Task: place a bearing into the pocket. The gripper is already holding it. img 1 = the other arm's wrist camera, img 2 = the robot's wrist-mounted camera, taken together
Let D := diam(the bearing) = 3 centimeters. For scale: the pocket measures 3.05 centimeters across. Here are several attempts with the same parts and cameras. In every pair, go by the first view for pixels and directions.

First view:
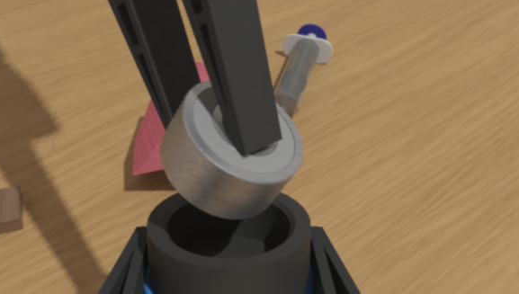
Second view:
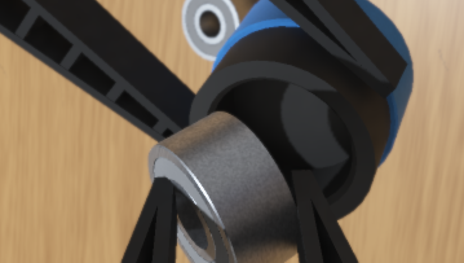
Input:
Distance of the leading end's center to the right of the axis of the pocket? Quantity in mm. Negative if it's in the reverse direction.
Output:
-2.1
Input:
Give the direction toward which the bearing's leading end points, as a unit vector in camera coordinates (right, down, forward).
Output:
[-0.42, 0.69, 0.59]
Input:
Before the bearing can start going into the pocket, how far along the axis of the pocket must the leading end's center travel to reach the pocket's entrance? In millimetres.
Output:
15.8 mm

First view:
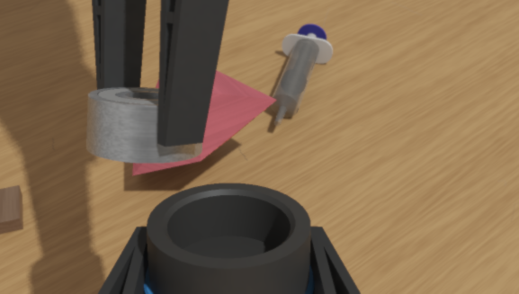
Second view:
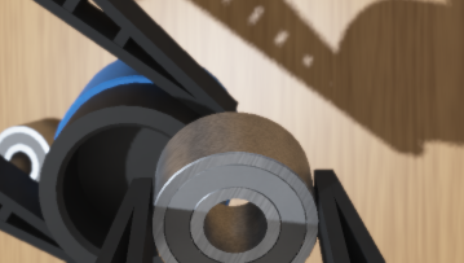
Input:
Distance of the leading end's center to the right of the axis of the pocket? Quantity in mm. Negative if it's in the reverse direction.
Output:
-20.6
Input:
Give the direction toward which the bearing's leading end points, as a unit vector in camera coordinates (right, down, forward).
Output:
[-0.06, 0.99, 0.12]
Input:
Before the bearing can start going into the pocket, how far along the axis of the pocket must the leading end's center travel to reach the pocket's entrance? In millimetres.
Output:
13.9 mm

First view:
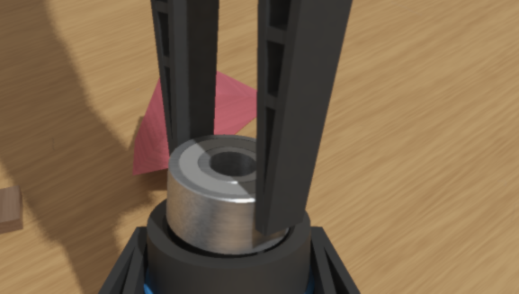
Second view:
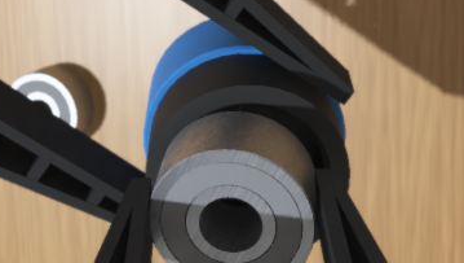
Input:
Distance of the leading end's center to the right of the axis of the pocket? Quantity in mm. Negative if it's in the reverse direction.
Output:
-0.1
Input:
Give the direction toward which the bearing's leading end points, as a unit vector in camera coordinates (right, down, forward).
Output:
[-0.08, 0.92, 0.37]
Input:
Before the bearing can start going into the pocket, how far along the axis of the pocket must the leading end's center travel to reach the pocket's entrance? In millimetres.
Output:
3.2 mm

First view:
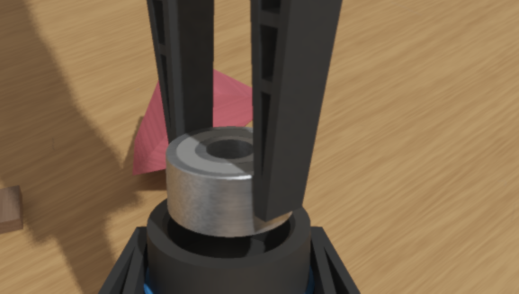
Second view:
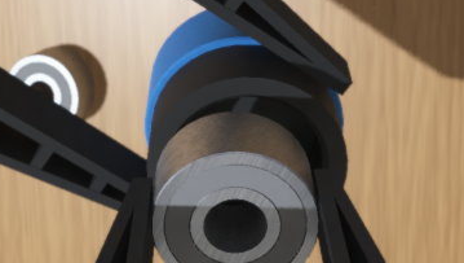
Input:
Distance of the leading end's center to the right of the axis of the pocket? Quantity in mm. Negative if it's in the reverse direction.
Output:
0.5
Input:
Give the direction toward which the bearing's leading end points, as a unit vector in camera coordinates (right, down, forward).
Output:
[0.01, 0.96, 0.28]
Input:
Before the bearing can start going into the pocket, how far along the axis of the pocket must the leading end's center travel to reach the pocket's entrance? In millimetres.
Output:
6.6 mm

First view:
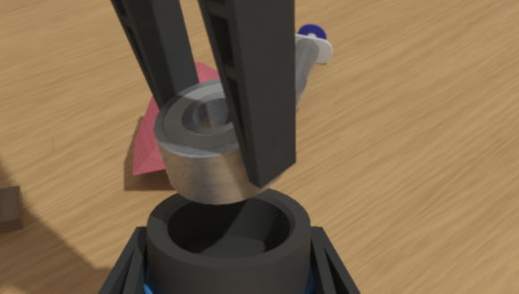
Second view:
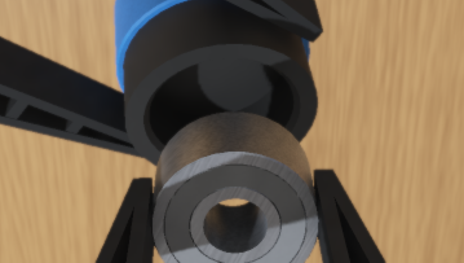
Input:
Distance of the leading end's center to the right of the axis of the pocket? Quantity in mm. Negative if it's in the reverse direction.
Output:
0.2
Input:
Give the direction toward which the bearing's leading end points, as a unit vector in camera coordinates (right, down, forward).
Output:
[0.20, 0.83, 0.52]
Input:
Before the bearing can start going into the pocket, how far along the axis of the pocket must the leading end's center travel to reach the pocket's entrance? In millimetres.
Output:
16.4 mm
